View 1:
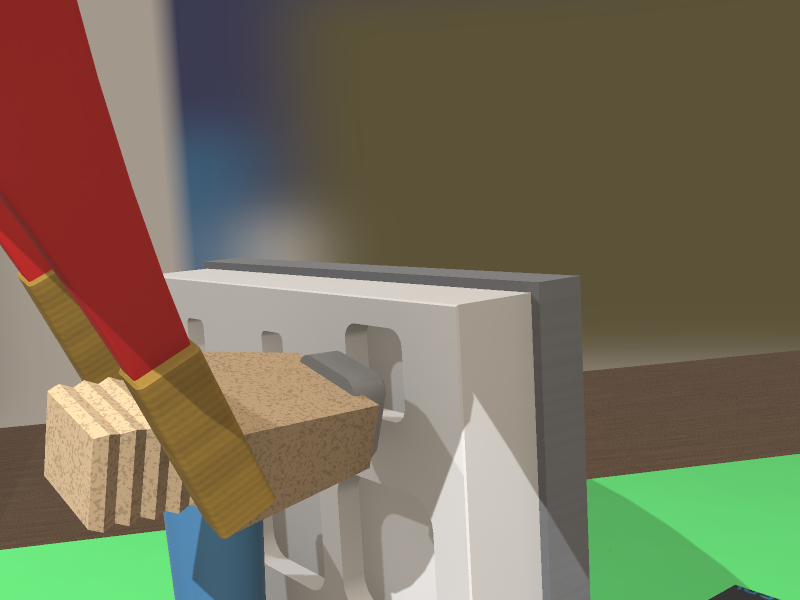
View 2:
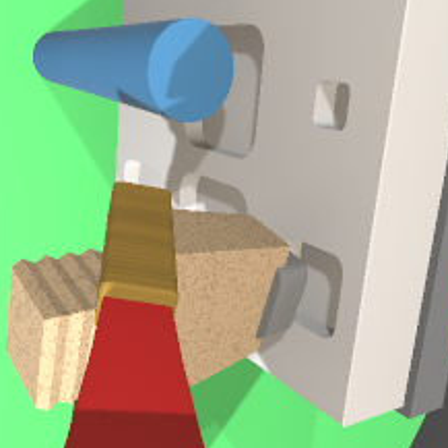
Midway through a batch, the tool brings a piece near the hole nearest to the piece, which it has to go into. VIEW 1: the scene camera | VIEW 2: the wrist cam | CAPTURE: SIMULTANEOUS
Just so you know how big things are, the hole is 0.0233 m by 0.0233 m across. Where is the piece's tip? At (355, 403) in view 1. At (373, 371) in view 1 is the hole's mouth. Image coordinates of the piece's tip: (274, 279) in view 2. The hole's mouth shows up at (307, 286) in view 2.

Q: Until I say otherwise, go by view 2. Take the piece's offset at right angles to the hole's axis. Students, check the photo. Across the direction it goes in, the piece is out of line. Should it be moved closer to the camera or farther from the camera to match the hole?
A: Closer

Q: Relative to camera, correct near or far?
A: Near

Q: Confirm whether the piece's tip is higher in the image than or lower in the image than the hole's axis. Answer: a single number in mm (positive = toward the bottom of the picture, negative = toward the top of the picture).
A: -3.5

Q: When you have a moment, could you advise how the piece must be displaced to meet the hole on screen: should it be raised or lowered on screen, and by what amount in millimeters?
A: Lowered, 3.5 mm

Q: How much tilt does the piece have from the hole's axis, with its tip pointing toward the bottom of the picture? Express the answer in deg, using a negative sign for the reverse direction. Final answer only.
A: -3

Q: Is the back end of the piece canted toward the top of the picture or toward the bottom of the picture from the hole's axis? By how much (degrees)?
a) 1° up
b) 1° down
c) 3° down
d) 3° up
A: c

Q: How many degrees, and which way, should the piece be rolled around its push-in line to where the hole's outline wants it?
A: 15° counterclockwise.

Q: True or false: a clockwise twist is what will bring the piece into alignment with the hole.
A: False

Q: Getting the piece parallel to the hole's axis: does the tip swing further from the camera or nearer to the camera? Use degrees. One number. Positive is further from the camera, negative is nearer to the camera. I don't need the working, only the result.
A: -1

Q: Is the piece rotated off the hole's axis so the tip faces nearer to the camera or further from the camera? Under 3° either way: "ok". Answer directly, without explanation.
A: ok
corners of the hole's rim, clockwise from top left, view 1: (343, 322), (400, 329), (405, 425), (349, 410)
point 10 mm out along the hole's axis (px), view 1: (341, 378)
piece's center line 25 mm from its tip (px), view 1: (268, 420)
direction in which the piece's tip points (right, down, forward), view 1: [0.76, -0.08, 0.64]
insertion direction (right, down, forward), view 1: [0.78, -0.12, 0.62]
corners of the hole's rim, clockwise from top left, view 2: (284, 233), (345, 259), (333, 344), (275, 310)
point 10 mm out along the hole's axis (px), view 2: (279, 291)
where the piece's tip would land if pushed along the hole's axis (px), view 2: (290, 276)
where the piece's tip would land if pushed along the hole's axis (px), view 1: (374, 399)
